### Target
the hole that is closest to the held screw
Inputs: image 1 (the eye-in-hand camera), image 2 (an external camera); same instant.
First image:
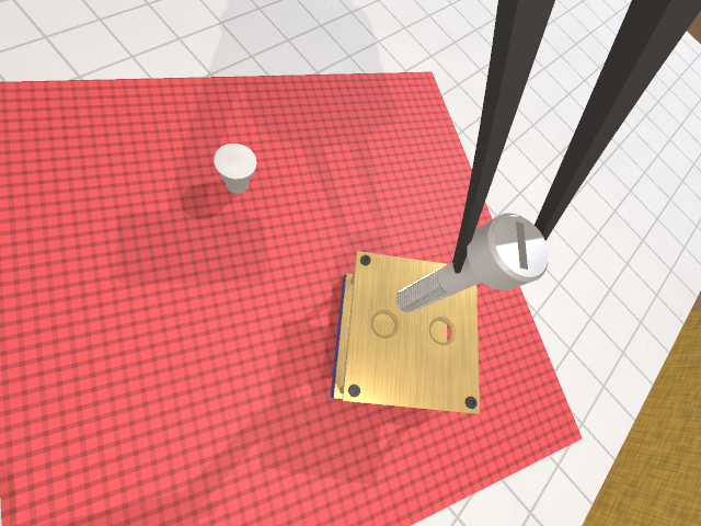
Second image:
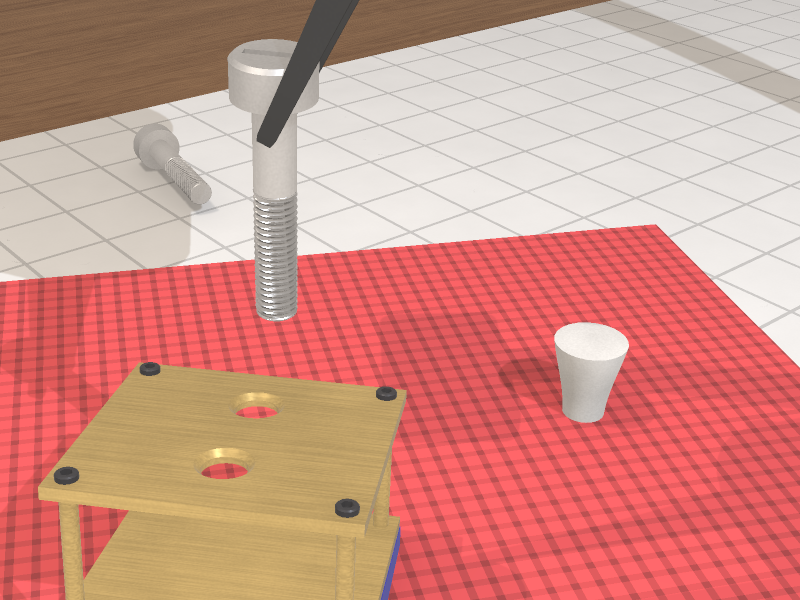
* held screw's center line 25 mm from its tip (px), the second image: [275, 234]
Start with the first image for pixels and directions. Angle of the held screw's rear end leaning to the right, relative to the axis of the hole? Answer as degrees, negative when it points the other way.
10
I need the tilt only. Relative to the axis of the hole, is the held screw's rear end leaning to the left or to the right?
right
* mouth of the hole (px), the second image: [256, 405]
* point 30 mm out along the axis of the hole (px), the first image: [399, 314]
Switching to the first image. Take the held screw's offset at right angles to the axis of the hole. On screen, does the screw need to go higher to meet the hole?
No
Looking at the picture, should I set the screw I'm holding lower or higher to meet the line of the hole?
lower
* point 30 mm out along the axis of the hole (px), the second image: [256, 312]
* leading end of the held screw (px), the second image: [276, 310]
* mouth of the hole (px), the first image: [384, 323]
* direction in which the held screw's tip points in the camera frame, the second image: [-0.05, 0.84, 0.54]
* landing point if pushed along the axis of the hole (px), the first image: [389, 313]
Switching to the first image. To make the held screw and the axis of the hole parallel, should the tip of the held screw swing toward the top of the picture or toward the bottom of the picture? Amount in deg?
1° up
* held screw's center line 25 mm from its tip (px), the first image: [432, 288]
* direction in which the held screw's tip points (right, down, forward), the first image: [-0.32, 0.32, 0.89]
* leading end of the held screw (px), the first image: [405, 300]
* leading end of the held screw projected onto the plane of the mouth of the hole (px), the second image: [276, 411]
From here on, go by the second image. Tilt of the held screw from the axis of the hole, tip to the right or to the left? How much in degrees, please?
1° right
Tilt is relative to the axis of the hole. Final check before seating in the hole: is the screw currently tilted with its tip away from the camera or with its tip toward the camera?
It is tilted with its tip 10° away from the camera.
